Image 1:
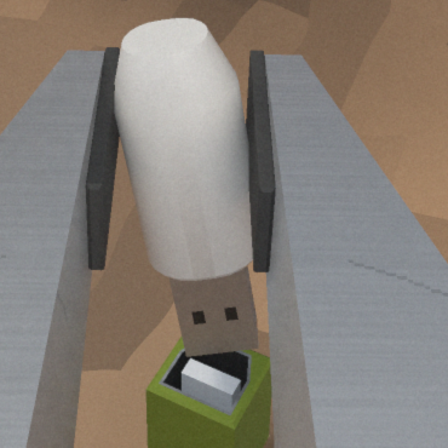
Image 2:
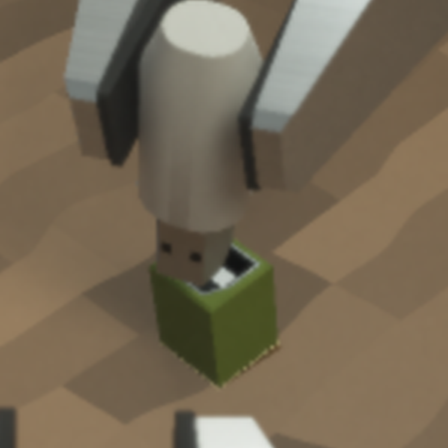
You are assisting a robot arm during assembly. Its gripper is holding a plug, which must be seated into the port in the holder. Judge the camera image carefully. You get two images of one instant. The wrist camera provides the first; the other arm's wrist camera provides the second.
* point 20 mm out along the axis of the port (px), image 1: (213, 243)
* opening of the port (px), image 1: (211, 371)
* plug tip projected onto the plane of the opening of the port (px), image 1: (221, 351)
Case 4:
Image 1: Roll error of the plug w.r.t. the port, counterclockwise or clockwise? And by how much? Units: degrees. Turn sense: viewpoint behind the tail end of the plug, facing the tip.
counterclockwise, 27.4°
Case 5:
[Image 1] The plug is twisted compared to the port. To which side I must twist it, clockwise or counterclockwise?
Clockwise
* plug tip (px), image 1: (222, 329)
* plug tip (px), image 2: (189, 257)
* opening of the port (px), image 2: (210, 264)
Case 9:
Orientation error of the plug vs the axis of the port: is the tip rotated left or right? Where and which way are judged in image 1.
right
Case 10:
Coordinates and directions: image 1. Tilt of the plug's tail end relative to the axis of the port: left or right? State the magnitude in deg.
left, 9.6°
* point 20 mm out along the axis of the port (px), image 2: (196, 140)
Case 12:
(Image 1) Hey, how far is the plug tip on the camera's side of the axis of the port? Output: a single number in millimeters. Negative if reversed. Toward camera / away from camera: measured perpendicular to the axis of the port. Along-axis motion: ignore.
-3
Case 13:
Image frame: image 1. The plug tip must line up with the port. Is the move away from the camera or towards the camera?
towards
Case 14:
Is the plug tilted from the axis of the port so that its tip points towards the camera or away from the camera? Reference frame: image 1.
towards
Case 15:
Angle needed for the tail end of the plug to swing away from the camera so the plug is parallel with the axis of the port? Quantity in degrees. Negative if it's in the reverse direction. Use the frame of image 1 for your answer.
-4.8
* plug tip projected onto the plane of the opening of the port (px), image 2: (192, 278)
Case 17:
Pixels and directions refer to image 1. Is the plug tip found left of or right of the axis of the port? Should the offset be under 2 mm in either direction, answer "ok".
ok
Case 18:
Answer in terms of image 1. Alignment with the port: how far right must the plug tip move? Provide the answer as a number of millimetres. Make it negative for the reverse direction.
-1
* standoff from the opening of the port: 4 mm
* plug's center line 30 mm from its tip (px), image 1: (178, 108)
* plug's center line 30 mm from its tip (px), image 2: (201, 85)
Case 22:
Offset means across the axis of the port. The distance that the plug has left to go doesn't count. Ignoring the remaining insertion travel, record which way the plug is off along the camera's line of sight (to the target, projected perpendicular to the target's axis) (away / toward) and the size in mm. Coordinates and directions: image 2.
Toward, 2 mm
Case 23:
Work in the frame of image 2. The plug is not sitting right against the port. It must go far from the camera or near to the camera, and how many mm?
Far from the camera, by 2 mm.
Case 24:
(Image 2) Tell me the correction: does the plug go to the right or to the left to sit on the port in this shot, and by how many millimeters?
To the right, 2 millimeters
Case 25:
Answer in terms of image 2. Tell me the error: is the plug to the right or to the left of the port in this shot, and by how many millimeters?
To the left, 2 millimeters
